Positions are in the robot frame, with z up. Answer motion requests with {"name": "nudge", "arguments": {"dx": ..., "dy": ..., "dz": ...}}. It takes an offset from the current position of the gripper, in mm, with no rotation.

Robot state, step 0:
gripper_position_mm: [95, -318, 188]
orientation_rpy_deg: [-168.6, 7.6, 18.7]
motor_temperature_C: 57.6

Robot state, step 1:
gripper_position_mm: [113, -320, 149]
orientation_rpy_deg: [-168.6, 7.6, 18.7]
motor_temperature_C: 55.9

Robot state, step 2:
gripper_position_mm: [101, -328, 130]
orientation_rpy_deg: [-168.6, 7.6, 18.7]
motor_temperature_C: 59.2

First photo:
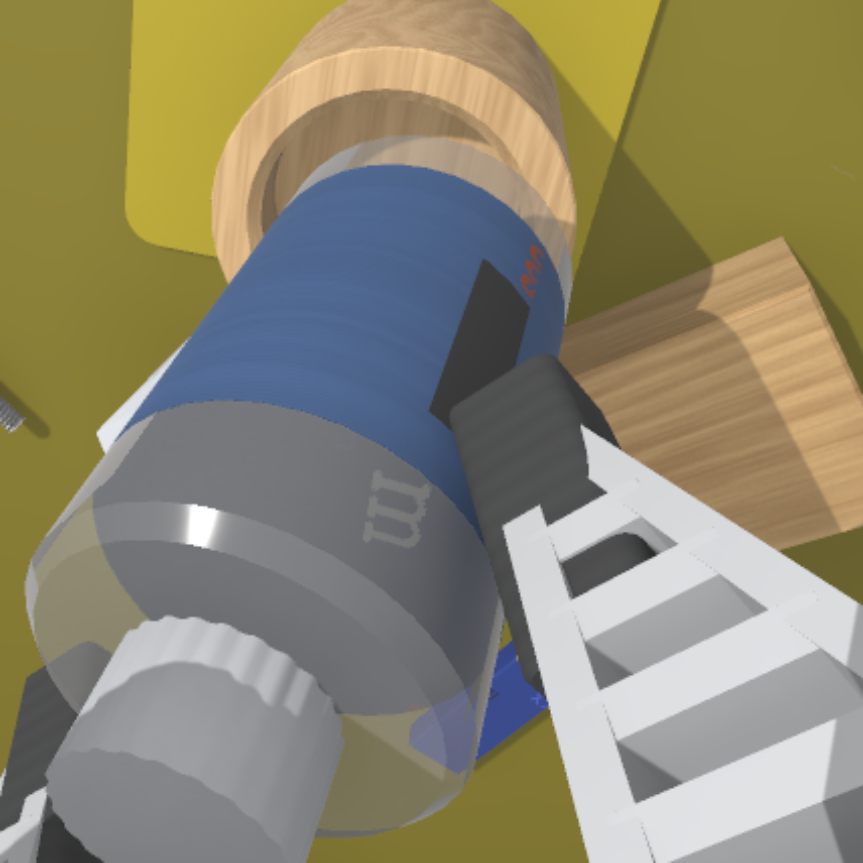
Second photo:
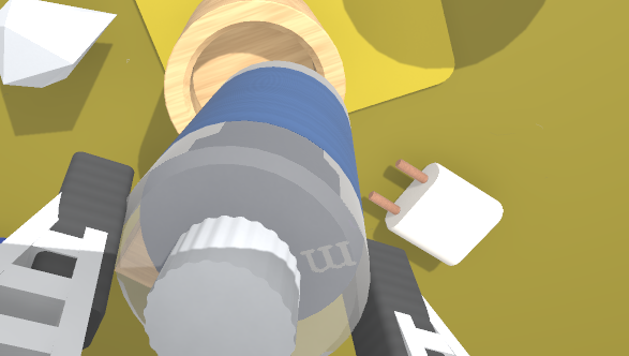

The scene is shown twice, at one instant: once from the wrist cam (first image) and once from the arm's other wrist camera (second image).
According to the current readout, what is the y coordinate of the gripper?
-328 mm

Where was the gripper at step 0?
[95, -318, 188]

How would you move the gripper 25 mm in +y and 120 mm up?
{"name": "nudge", "arguments": {"dx": 0, "dy": 25, "dz": 120}}
